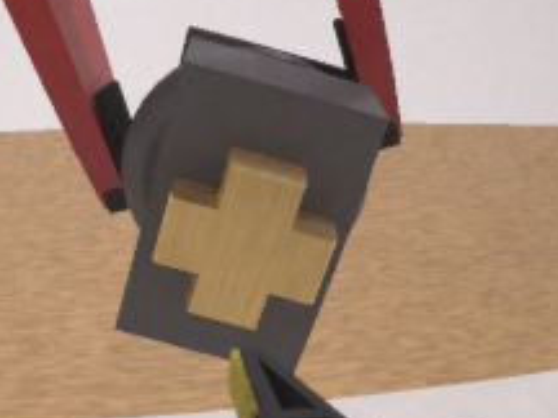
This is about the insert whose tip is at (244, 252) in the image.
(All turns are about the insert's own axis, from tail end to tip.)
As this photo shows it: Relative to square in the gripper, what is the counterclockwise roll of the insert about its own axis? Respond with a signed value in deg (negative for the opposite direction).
-32
